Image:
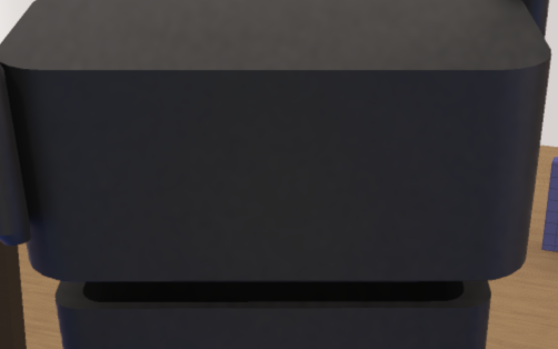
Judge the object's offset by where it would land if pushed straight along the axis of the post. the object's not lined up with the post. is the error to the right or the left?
to the right

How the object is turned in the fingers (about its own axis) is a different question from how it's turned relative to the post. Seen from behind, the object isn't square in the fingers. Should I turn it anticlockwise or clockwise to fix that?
anticlockwise

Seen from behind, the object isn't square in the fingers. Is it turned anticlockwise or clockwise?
clockwise

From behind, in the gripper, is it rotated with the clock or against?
with
